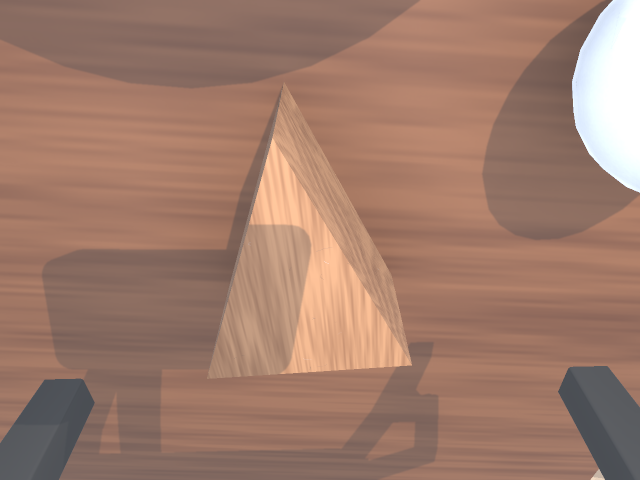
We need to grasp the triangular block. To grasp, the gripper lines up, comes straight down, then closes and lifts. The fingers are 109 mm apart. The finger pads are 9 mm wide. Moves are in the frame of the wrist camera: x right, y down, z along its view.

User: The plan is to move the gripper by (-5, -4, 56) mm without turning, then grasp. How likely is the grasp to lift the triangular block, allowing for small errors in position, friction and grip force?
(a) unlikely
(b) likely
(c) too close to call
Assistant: a

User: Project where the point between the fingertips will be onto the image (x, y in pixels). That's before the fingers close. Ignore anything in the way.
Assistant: (308, 324)

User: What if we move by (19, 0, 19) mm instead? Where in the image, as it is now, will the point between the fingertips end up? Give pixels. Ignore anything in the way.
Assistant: (393, 363)

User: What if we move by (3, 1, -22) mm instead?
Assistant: (344, 431)

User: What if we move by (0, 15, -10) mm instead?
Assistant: (328, 473)
